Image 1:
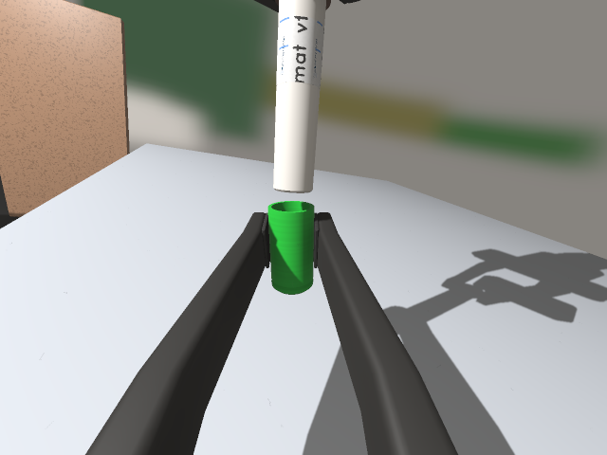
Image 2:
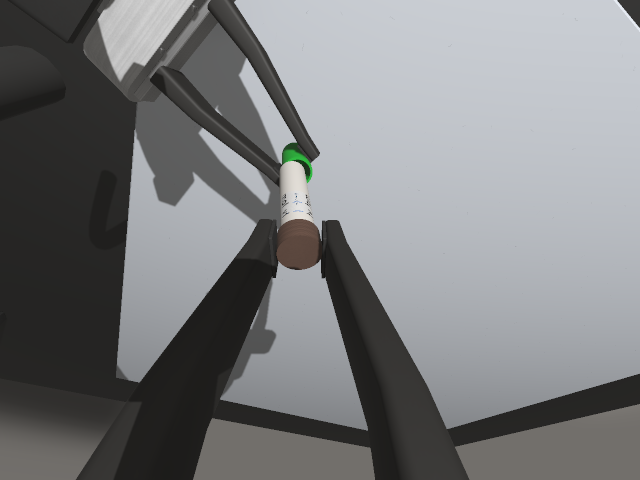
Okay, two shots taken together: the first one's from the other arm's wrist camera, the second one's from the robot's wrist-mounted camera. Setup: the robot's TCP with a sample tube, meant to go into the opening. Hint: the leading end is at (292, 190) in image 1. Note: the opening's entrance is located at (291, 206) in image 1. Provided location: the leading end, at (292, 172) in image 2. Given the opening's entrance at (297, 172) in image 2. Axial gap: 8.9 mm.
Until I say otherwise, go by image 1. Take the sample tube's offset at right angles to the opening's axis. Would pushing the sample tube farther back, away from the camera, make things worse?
No
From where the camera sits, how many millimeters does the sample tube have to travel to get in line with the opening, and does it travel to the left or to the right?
1.0 mm, to the left
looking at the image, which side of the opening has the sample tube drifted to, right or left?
right
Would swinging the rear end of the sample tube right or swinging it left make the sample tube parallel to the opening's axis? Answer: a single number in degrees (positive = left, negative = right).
4
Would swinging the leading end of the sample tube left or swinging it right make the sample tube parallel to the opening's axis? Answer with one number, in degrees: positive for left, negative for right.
-4
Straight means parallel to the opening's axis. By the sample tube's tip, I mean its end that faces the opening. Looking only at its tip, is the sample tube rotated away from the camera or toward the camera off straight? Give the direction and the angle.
Toward the camera, 4°
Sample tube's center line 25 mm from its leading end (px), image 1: (295, 133)
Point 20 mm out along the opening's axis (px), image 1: (290, 165)
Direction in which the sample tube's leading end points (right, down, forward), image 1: [-0.06, 0.96, 0.26]
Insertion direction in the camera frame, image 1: [0.00, 0.94, 0.34]
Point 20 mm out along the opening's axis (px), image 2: (299, 182)
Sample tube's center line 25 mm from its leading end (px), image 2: (293, 189)
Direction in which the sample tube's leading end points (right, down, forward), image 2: [-0.12, -0.64, 0.76]
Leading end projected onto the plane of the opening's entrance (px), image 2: (291, 168)
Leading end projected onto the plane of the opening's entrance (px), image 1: (293, 209)
